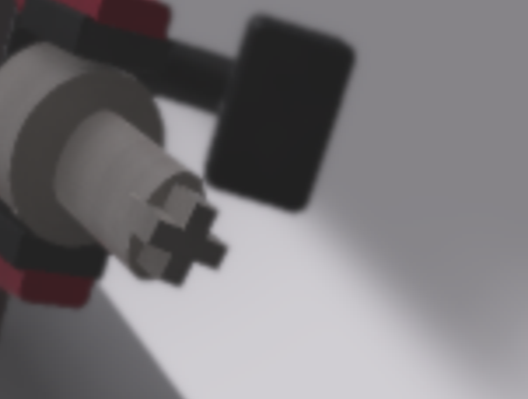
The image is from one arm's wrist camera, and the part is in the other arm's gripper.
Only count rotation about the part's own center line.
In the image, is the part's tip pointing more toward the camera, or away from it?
toward

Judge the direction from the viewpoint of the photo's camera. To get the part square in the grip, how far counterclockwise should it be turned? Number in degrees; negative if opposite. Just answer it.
10
